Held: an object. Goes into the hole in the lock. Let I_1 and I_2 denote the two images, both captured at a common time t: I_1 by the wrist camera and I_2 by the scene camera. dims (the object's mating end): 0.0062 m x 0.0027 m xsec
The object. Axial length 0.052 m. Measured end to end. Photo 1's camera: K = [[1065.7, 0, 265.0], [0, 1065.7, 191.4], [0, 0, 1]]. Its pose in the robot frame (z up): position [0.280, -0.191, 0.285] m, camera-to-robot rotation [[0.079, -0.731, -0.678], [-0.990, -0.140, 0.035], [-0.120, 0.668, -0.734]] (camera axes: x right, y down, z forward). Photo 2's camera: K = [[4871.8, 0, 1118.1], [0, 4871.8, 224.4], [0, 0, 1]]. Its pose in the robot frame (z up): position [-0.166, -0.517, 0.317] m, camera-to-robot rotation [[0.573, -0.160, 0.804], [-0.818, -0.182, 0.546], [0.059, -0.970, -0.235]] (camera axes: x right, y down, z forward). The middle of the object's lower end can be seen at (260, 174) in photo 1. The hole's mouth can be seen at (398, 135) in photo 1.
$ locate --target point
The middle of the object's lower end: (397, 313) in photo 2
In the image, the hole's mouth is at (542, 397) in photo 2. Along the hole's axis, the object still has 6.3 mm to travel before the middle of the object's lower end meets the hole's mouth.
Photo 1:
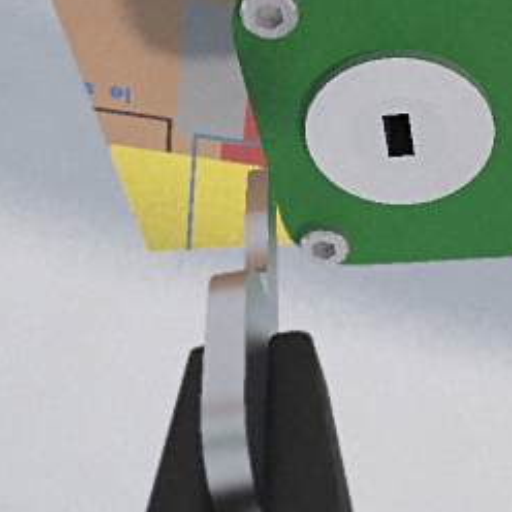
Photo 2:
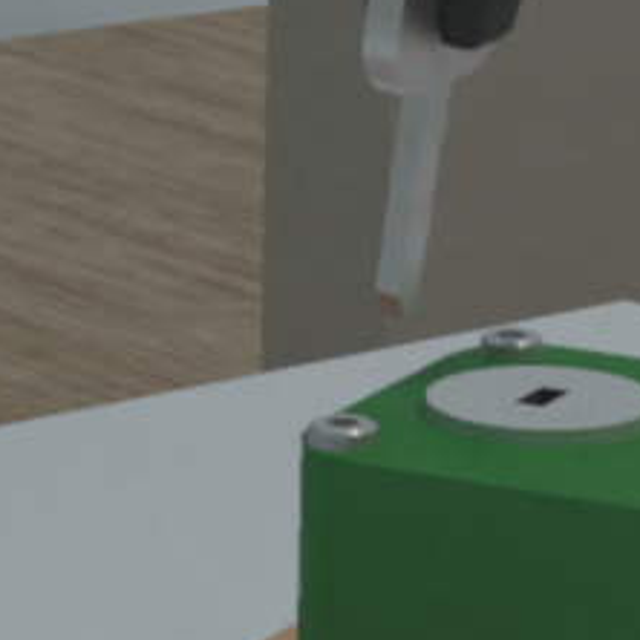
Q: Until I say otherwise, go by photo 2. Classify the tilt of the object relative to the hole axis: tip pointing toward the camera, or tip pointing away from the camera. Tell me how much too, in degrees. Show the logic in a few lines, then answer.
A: If it were straight, the object would be seen about 75° from end-on
It's seen about 71° from end-on
Its tail end leans 75 - 71 = 4° toward the camera, so its tip points away from the camera
Answer: away, 4°
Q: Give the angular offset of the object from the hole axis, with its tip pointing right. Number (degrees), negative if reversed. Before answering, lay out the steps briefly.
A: Tip at (397, 313)
30 mm back along its center line: (436, 34)
If it were straight, that would be at (404, 27)
The difference has a component of 32.2 px right
At about 10.0 px/mm, that's 32.2 / 10.0 = 3.2 mm
Its tail end leans asin(3.2 / 30) = 6° that way, so its tip points left
Answer: -6
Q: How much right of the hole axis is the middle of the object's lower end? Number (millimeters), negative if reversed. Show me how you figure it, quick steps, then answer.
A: Tip at (397, 313), hole at (542, 397)
Gap along the axis ≈ 6.3 mm
Pushed straight in, it lands at (395, 372)
Its miss has a component of 147.4 px left
Scale that way ≈ 9.86 px/mm
Offset = 147.4 / 9.86 = 14.9 mm
Answer: -14.9
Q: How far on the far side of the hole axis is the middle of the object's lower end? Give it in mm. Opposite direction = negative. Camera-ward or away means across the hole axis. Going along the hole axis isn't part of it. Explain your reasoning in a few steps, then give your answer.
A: Photo 2: tip at (397, 313), hole at (542, 397)
Photo 1: tip at (260, 174), hole at (398, 135)
Let g be the gap along the axis, d the offset away from photo 2's camera, and s the offset to the right in photo 2
s ≈ -15.0 mm
In photo 2 it looks 8.1 mm out along the axis: 0.96 g + 0.27 d = 8.1
In photo 1 it looks 5.4 mm out along the axis: 0.63 g - 0.64 d - 0.44 s = 5.4
Solving: g = 6.2 mm, d = 8.0 mm
Answer: +8.0
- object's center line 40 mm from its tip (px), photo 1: (260, 445)
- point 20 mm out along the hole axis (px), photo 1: (393, 248)
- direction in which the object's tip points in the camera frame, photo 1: [0.00, -0.66, 0.75]
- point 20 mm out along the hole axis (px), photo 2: (548, 206)
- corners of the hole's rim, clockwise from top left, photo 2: (512, 402), (541, 387), (571, 391), (542, 407)
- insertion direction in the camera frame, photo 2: [-0.06, 0.97, 0.24]
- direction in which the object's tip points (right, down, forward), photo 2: [-0.17, 0.94, 0.28]
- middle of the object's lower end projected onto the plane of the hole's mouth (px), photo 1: (266, 142)
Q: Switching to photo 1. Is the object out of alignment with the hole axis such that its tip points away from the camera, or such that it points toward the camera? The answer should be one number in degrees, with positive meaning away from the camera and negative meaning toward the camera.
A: +1
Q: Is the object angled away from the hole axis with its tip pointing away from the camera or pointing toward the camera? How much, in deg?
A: away, 1°
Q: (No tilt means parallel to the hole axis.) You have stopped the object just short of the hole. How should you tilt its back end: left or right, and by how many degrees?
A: Left, 7°
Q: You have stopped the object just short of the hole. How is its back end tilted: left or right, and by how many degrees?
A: Right, 7°
